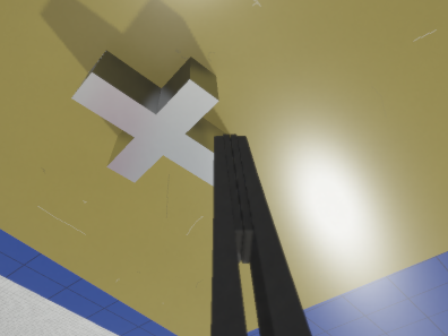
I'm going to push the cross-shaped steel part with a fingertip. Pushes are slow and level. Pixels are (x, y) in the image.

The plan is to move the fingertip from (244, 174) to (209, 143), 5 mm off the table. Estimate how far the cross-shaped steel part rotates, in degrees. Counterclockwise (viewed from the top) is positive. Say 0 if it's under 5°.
0
